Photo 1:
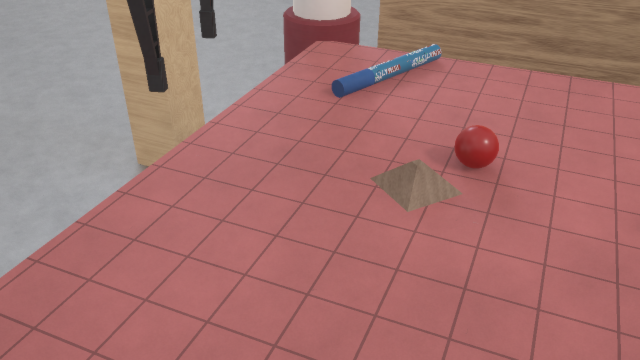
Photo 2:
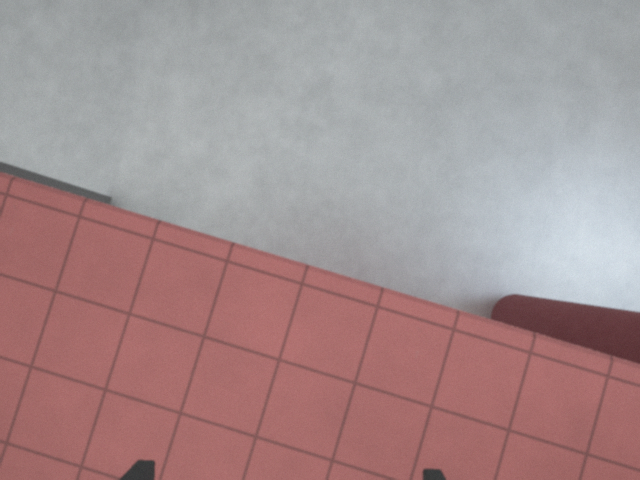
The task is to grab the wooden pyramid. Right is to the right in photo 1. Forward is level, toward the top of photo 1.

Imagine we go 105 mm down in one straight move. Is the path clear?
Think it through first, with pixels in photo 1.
Path of the gripper's tip: (186, 60) to (206, 212)
Height above the table: 93 mm to -12 mm
After 94 mm, a finger hits the table at (228, 165).
Answer: No.
